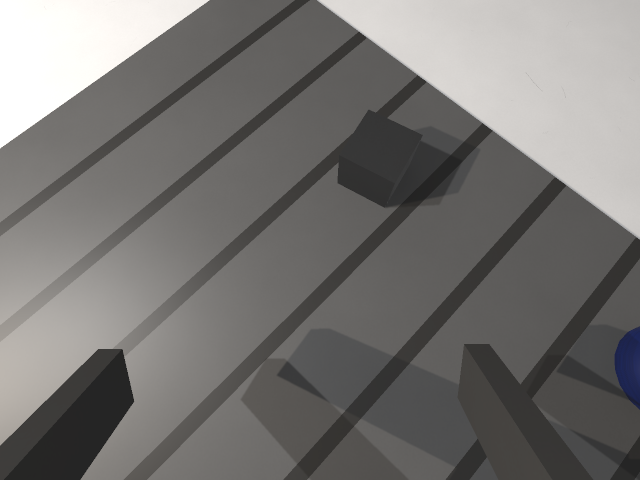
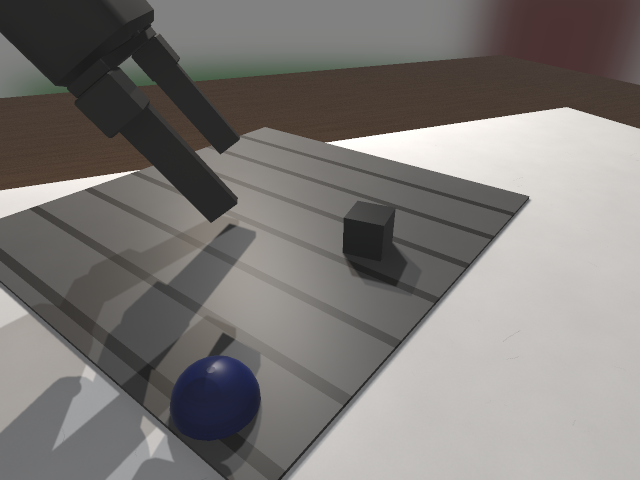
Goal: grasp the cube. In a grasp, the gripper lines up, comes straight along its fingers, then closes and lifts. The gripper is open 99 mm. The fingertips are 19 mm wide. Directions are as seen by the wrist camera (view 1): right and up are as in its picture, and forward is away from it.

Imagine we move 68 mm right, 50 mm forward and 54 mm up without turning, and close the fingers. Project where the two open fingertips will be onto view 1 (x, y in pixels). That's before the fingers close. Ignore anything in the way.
(344, 208) and (570, 204)

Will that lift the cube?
No
